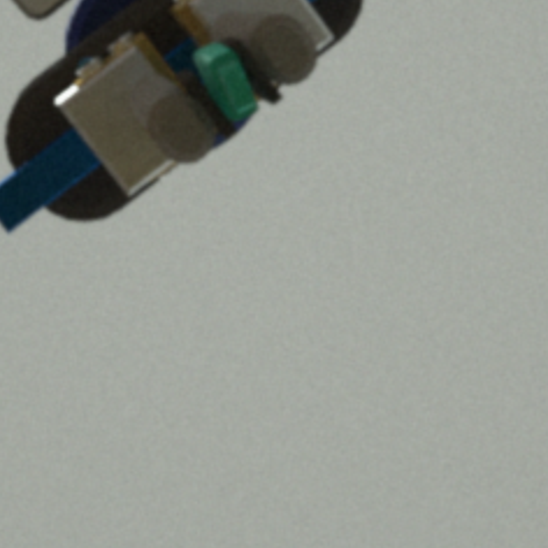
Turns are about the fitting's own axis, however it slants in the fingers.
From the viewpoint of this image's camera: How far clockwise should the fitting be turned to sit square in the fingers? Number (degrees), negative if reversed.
-14

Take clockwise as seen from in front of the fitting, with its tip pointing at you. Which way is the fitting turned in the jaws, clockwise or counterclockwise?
clockwise
